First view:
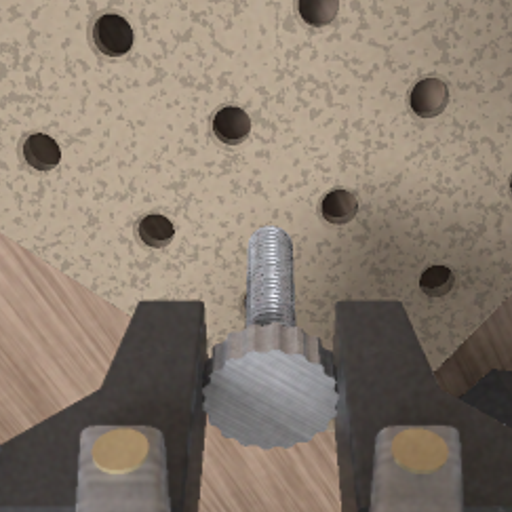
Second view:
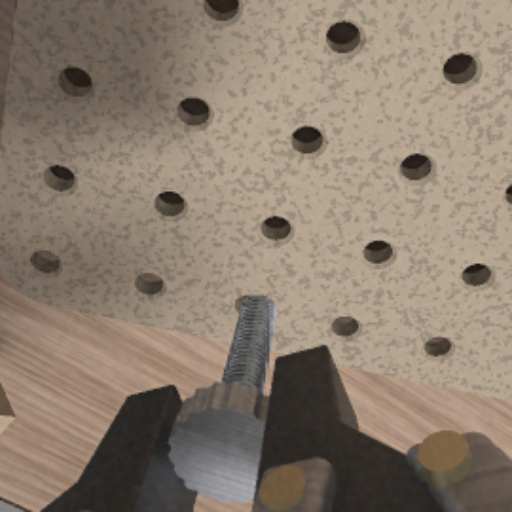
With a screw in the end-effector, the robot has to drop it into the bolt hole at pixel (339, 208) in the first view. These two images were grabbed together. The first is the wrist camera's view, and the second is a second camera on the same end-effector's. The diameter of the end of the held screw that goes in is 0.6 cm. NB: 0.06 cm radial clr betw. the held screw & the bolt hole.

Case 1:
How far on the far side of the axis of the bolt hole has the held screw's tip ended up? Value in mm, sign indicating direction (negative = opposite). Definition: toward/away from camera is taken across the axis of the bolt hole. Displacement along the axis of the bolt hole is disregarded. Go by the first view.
-13.5

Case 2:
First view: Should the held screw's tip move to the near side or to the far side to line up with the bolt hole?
Far side

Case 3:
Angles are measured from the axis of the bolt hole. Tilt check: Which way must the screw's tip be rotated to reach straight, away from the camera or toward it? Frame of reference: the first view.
The tip must be rotated 12° away from the camera.
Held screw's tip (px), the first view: (270, 244)
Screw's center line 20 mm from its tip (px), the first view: (270, 340)
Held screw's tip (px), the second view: (259, 309)
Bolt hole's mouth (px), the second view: (192, 114)
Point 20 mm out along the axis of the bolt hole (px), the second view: (180, 164)
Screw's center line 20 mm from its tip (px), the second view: (240, 397)
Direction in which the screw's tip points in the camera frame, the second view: [0.09, -0.29, 0.95]
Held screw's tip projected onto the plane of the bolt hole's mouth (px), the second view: (268, 139)
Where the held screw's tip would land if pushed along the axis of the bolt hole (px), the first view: (273, 147)

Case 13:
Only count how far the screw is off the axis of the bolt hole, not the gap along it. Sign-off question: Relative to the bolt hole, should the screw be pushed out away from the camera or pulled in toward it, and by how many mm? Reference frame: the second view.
In toward the camera, 3.8 mm

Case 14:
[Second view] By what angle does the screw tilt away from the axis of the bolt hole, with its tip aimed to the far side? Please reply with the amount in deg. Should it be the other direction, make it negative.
10
